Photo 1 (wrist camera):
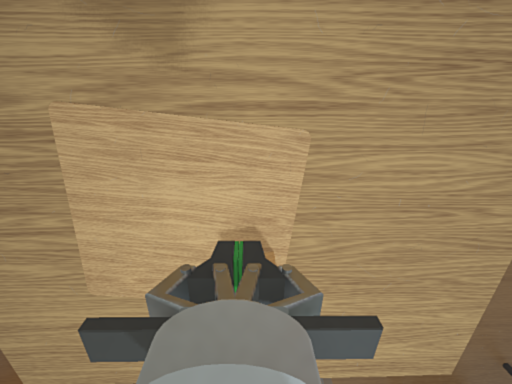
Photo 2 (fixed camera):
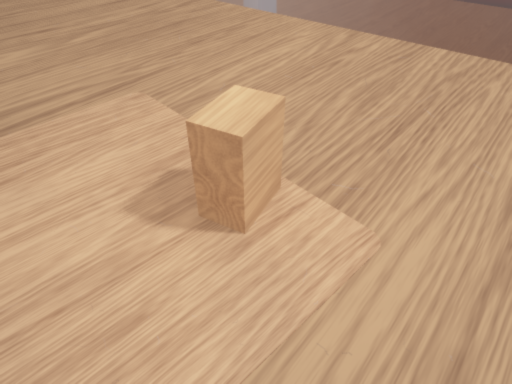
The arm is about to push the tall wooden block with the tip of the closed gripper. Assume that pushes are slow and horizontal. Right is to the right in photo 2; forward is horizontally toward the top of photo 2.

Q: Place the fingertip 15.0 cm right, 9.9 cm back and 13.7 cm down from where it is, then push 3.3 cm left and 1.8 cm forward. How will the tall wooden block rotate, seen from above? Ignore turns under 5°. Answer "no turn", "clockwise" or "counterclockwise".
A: clockwise
